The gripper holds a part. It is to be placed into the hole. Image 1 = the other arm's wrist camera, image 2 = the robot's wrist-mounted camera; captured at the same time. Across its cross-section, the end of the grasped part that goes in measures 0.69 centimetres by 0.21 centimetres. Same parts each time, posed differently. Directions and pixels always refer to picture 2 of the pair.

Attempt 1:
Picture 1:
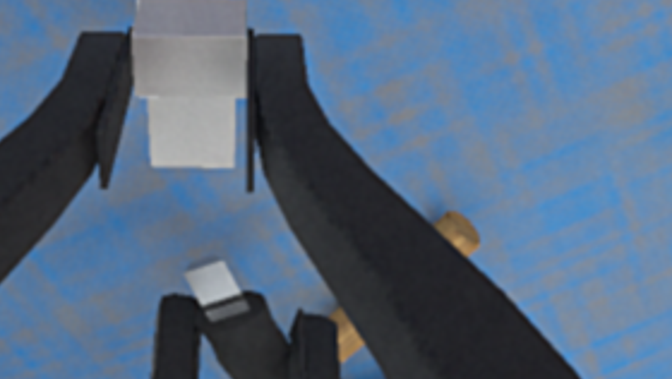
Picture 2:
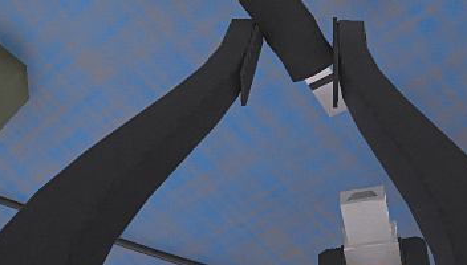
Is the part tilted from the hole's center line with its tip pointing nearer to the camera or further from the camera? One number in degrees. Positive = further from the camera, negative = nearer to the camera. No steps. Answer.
-2
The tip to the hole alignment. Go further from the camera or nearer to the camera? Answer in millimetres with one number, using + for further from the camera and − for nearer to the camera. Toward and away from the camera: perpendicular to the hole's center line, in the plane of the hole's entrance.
-2.2
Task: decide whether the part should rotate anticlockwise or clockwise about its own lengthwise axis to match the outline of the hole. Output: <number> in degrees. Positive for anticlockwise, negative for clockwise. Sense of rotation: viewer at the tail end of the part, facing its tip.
7
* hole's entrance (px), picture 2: (362, 195)
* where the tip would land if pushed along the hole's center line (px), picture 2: (358, 190)
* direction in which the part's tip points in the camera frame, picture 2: [0.53, 0.80, 0.28]
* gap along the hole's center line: 25.1 mm

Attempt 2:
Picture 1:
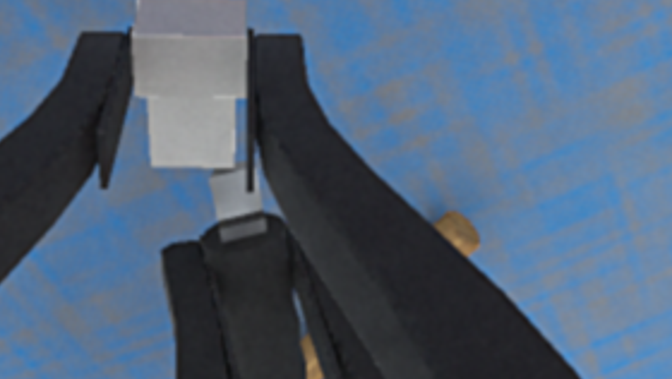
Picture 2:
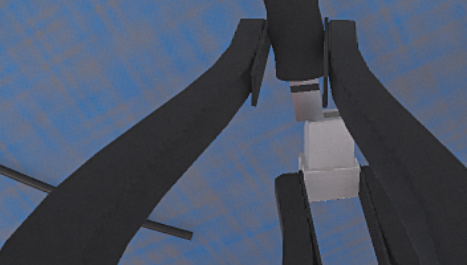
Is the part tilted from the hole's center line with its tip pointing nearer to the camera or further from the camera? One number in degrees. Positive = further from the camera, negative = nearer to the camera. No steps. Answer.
2
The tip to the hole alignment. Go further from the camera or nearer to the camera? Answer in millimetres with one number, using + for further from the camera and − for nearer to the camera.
3.2
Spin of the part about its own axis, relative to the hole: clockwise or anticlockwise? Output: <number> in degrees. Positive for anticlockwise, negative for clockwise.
-12
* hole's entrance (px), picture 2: (329, 114)
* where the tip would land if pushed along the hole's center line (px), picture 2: (310, 120)
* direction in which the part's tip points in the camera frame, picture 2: [0.14, 0.90, 0.41]
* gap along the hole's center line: 0.7 mm
